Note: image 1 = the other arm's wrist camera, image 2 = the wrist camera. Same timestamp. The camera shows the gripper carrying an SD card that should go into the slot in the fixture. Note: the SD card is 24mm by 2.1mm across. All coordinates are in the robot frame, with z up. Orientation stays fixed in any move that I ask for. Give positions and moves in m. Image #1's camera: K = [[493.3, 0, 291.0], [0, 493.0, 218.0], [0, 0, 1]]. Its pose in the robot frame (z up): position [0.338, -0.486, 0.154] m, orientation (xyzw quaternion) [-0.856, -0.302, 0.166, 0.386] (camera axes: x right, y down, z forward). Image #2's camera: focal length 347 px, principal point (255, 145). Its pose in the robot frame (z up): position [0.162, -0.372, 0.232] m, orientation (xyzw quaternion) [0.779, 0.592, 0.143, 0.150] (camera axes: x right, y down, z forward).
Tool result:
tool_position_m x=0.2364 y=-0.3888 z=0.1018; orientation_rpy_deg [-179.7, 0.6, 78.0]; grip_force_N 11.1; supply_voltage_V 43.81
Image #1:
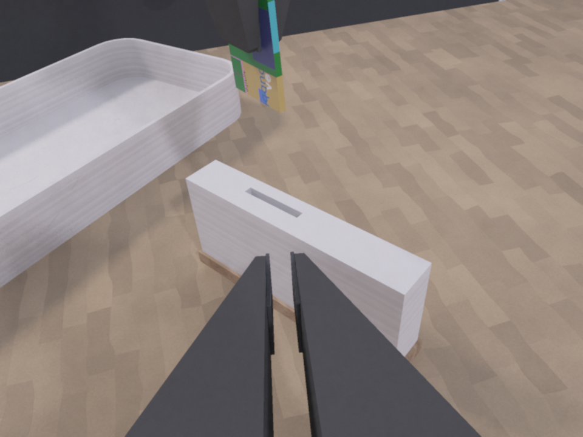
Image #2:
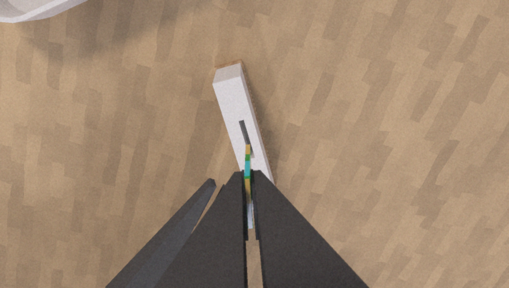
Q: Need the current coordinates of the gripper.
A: x=0.2364 y=-0.3888 z=0.1018
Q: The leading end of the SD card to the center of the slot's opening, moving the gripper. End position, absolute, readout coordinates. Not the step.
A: x=0.2384 y=-0.3897 z=0.0626
